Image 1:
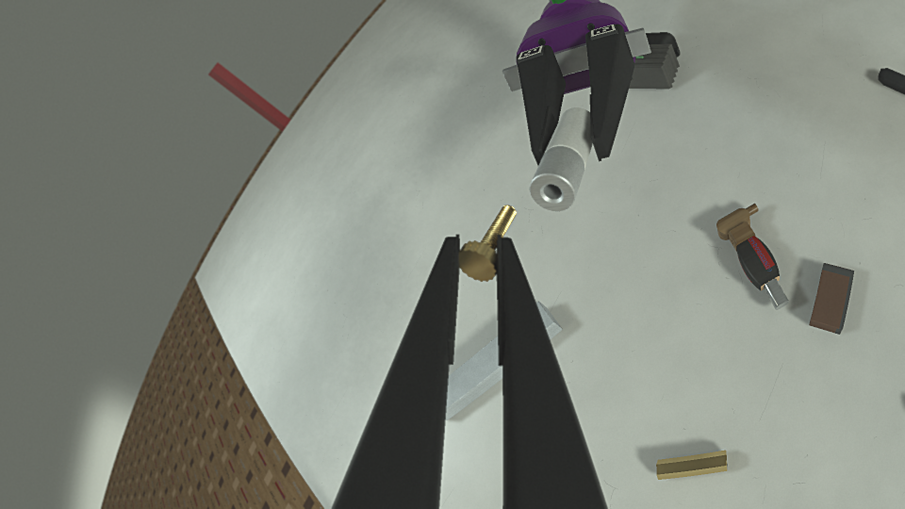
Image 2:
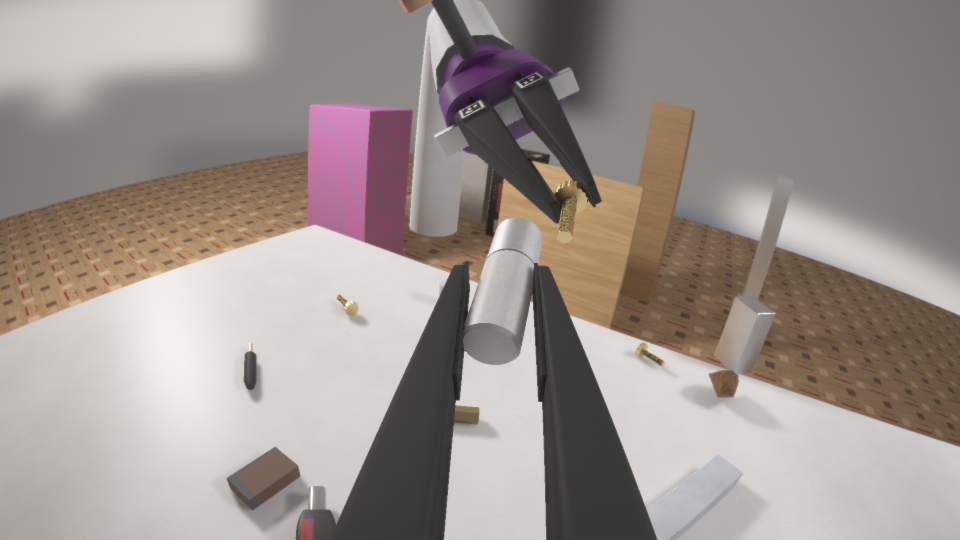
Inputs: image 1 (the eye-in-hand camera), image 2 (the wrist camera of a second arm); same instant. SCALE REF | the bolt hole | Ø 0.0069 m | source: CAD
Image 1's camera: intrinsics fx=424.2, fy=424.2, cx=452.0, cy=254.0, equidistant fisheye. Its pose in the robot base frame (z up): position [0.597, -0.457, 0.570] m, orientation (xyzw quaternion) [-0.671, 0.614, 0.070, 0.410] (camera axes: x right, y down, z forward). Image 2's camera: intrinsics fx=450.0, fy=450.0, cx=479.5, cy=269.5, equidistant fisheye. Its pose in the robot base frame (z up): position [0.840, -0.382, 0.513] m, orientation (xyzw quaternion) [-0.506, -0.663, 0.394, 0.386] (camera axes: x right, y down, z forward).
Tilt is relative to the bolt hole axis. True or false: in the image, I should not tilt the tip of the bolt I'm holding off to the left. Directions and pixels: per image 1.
False

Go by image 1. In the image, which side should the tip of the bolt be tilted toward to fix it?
Left

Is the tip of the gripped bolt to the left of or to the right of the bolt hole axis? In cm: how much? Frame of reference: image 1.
left, 1.2 cm

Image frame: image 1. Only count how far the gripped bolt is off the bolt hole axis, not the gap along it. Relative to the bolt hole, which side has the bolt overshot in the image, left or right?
Left

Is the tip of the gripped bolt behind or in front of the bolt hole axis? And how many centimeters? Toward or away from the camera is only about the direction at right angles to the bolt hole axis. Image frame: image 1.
behind, 1.2 cm
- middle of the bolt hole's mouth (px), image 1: [551, 193]
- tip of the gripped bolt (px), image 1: [509, 210]
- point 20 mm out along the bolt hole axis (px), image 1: [537, 230]
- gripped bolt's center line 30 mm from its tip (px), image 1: [475, 266]
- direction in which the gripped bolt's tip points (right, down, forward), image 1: [0.45, -0.67, 0.59]
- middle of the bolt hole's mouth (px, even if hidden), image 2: [518, 237]
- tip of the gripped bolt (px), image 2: [564, 237]
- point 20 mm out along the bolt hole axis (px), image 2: [526, 208]
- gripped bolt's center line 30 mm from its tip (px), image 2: [571, 194]
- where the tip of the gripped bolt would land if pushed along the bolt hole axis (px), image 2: [563, 245]
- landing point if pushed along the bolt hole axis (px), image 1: [513, 201]
